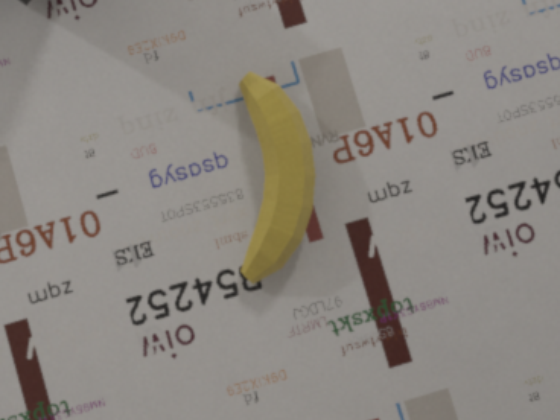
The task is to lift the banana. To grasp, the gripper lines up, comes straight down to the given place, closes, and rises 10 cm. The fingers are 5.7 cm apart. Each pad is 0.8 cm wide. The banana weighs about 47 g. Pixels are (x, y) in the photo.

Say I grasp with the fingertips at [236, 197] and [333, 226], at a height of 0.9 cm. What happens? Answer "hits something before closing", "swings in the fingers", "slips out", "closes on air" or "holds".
holds
